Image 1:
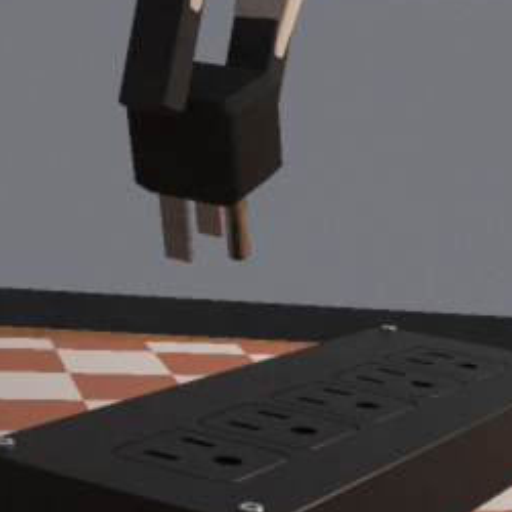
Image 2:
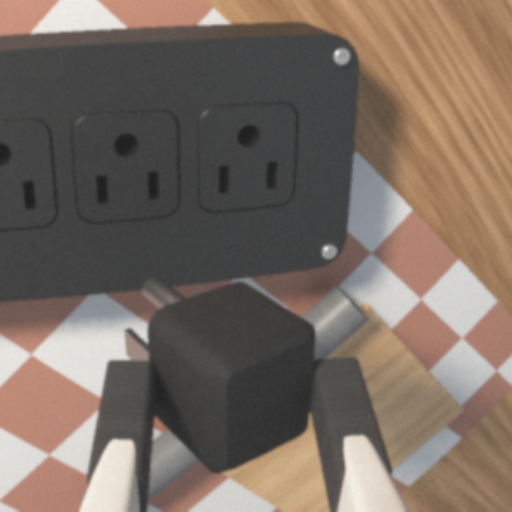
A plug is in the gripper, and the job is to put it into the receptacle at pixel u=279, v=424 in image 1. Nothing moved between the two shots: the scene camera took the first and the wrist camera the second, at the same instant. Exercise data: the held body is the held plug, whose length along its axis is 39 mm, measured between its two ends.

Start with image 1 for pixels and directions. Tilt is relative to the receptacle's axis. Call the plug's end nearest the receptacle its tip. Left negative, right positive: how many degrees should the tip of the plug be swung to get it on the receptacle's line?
-8°

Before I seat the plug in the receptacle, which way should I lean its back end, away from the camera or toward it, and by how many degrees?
Away from the camera, by 19 degrees.

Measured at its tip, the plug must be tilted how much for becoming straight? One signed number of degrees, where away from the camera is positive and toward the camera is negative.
-19°

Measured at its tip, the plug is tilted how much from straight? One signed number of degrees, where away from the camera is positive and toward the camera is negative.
+19°

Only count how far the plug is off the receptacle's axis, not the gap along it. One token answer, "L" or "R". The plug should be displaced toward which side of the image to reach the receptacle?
R

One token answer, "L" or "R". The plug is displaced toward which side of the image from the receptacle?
L

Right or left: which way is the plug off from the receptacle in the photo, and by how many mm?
Left, 16.7 mm

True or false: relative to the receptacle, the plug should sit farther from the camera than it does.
False

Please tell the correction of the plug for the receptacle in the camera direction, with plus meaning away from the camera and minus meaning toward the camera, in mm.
-9.3 mm

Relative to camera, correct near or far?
Near
